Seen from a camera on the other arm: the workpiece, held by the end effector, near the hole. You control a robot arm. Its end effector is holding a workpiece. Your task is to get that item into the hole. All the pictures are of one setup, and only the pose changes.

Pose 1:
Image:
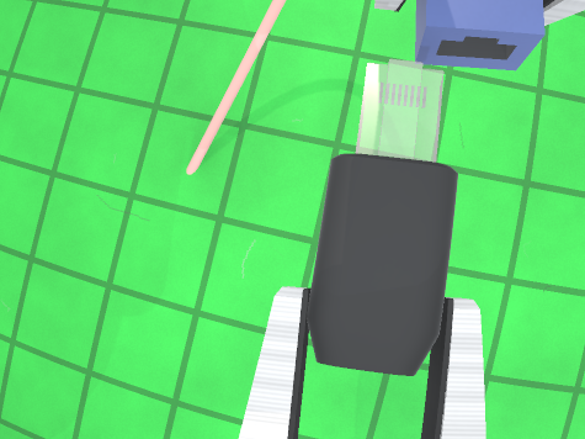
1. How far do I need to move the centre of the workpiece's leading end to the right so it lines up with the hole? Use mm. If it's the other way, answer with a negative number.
11.1
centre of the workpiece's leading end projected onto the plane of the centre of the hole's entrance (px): (405, 47)
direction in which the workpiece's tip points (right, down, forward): [0.17, -0.94, 0.31]

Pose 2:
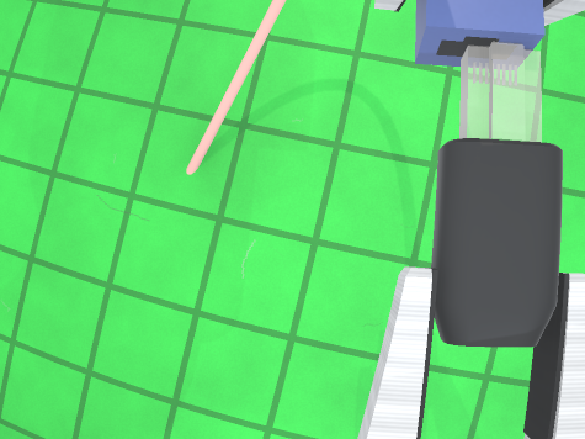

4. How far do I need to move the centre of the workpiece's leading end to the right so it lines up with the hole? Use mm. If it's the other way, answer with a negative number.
-3.9

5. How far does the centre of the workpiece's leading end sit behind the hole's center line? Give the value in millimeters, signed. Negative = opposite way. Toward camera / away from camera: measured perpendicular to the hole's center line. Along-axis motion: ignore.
1.4
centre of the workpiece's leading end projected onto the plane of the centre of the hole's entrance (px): (499, 53)
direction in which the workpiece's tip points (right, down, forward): [0.10, -0.97, 0.24]

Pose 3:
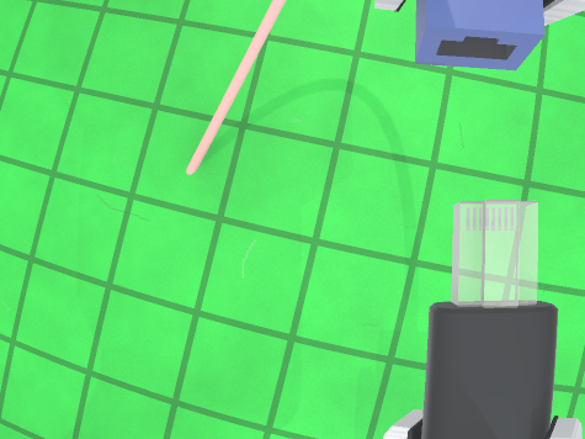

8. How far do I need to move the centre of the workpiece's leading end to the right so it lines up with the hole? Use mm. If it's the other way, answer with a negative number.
-3.3
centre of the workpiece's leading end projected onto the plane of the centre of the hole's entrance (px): (496, 50)
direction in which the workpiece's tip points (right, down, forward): [0.04, -0.97, 0.23]

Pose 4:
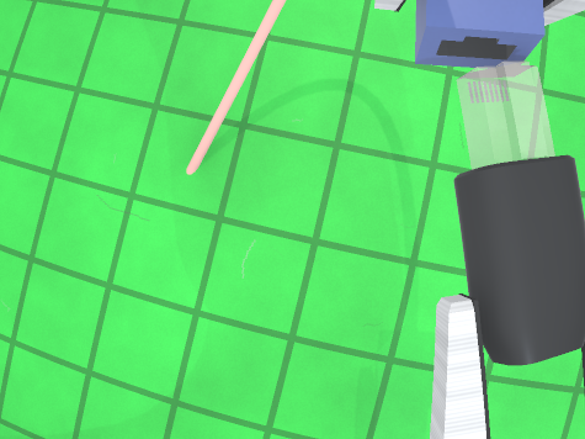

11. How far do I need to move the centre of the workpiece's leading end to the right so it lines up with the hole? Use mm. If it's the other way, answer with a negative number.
-3.4

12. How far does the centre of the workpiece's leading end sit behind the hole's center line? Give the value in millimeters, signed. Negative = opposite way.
2.1
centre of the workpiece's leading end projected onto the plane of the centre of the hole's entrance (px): (496, 54)
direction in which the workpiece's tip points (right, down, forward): [-0.11, -0.96, 0.25]

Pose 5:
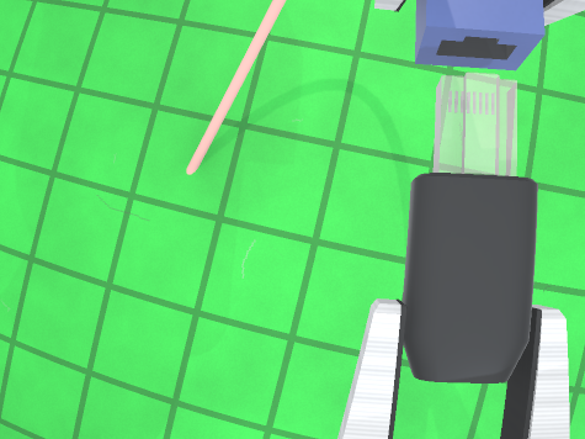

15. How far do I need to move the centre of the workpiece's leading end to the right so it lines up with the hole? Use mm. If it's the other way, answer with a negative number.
0.0

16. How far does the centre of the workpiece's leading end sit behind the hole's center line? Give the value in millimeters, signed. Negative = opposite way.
0.0
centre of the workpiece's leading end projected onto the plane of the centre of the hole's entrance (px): (475, 50)
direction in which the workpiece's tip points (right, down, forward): [0.09, -0.97, 0.24]

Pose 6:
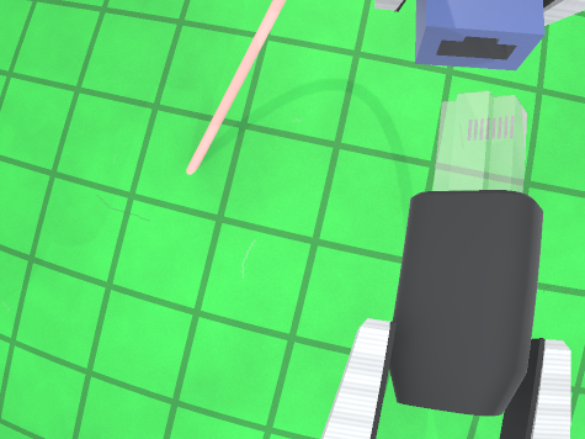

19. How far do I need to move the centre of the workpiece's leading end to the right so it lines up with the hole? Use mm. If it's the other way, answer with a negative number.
-1.5

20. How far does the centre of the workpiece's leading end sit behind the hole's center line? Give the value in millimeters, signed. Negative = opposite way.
-0.6
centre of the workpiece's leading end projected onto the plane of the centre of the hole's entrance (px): (484, 49)
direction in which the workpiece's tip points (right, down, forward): [0.19, -0.91, 0.37]

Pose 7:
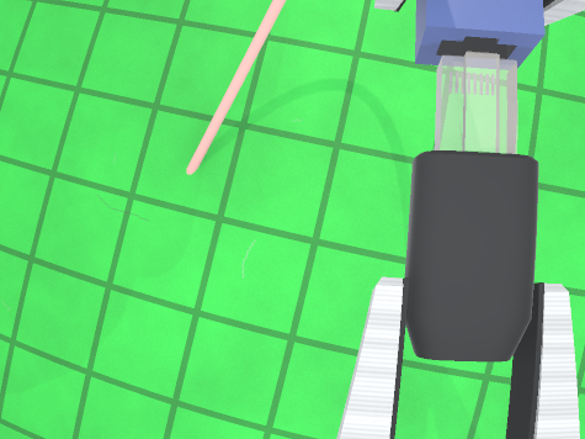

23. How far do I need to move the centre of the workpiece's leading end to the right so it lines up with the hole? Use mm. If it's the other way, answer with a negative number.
0.0

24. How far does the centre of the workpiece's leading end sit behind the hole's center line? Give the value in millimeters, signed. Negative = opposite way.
-0.1
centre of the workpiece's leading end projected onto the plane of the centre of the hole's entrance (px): (475, 50)
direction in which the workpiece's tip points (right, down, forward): [0.09, -0.97, 0.24]
